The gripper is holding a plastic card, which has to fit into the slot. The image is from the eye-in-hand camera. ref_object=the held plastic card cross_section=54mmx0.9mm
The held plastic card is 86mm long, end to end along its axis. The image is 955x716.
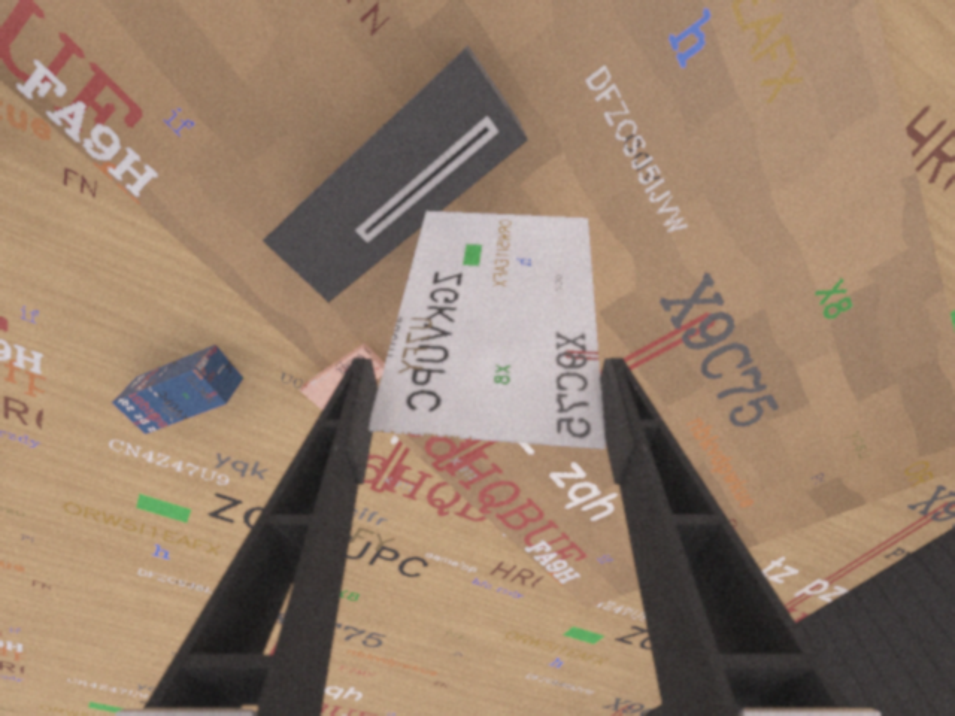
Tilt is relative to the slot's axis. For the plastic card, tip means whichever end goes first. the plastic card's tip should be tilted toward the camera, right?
no
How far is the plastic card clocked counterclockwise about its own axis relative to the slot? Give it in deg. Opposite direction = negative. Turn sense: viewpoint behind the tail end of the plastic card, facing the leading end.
-38
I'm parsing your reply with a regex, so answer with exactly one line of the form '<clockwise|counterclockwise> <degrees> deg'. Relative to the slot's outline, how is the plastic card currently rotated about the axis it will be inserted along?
clockwise 38 deg
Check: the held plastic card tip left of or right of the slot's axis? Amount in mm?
29 mm right
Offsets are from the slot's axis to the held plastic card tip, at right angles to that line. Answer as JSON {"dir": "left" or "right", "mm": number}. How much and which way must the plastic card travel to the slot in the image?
{"dir": "left", "mm": 29}
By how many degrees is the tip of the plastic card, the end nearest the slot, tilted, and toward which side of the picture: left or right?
4° to the right
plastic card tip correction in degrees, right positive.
-4
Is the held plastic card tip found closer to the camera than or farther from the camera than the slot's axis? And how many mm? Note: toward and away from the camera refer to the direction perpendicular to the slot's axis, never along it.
7 mm farther
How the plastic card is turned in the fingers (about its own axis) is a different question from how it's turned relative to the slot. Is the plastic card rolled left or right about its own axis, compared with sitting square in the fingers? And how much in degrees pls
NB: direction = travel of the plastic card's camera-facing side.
1° left
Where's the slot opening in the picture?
(423,183)
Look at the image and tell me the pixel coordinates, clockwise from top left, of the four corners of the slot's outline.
(364,230), (485,126), (488,131), (368,234)
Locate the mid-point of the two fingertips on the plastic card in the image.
(487,376)
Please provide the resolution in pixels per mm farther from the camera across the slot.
3.1
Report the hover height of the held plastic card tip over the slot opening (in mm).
5
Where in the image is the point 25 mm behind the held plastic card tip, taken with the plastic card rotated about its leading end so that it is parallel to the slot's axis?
(510,242)
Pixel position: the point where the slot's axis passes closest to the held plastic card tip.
(421,187)
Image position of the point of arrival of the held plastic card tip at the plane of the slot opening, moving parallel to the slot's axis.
(505,210)
